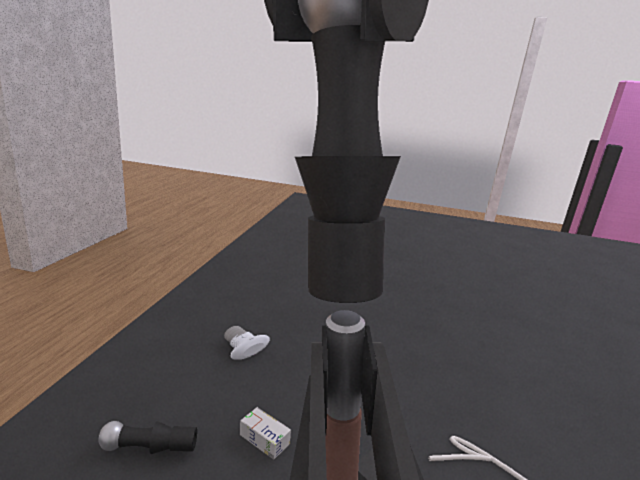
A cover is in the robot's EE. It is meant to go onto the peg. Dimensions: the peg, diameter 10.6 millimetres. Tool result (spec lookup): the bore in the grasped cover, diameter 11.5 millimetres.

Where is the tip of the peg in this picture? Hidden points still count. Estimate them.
[345, 318]

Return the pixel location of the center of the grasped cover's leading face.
[345, 290]

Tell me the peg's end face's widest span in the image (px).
30 px

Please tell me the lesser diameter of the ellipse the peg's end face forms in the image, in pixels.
16 px

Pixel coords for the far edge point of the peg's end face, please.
[345, 310]

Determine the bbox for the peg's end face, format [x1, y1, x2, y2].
[330, 310, 360, 326]

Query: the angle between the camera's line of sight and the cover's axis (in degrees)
72 degrees

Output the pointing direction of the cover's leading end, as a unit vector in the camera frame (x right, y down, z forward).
[0.00, 0.98, 0.19]

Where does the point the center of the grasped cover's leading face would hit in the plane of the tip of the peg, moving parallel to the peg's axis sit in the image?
[344, 314]

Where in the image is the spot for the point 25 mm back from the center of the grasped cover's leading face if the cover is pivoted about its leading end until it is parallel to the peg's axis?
[348, 202]

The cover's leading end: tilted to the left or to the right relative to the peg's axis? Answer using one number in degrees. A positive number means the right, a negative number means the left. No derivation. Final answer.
1

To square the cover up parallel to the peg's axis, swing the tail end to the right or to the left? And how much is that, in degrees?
right, 1 degree

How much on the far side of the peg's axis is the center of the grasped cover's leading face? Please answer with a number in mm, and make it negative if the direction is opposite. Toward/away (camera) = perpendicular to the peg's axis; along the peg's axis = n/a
1.9

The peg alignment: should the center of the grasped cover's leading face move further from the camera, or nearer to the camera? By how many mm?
nearer, 1.9 mm

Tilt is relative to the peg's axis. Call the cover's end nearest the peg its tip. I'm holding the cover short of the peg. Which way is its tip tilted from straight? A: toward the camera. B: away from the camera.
A

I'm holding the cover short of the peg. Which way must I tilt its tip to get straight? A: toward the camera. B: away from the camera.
B

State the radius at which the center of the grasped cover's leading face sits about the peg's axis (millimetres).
2.0 mm
